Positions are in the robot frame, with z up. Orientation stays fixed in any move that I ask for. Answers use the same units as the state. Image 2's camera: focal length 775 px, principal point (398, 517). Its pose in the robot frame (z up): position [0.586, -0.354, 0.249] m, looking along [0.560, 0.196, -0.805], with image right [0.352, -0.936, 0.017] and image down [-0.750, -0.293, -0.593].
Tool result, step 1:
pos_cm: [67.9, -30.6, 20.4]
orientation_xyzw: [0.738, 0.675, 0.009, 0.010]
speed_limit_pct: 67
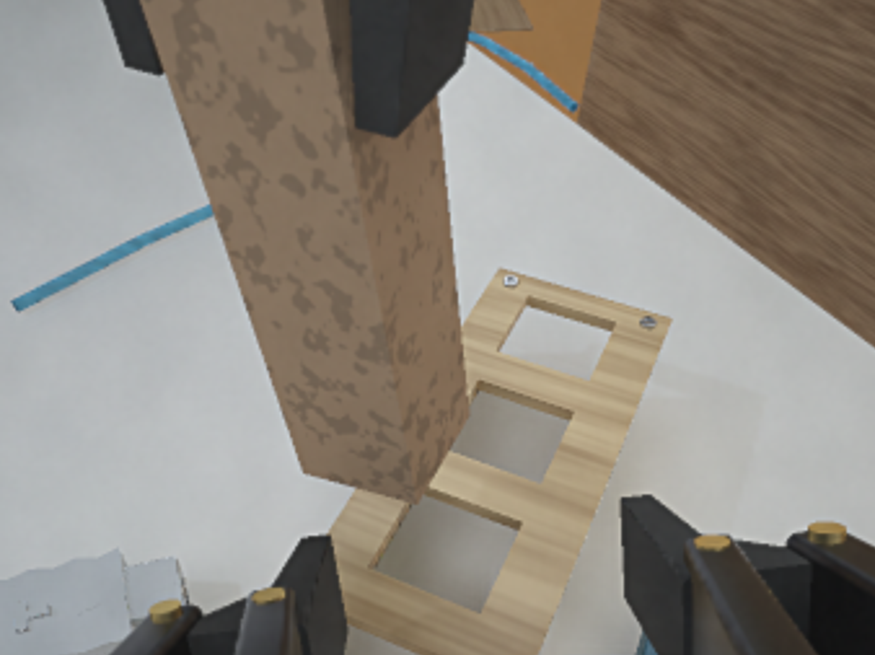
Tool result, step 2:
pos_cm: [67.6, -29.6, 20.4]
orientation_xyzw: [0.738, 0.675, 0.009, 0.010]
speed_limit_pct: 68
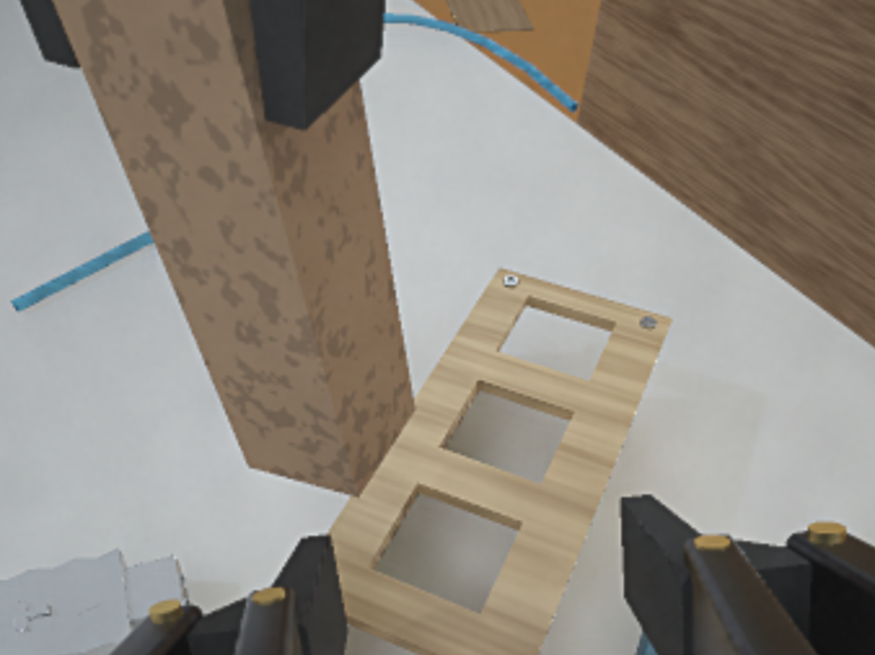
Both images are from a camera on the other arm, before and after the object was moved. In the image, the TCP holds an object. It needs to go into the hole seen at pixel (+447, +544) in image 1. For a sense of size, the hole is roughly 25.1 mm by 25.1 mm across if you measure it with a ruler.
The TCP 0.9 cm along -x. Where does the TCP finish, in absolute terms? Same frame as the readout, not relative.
[66.7, -29.6, 20.4]
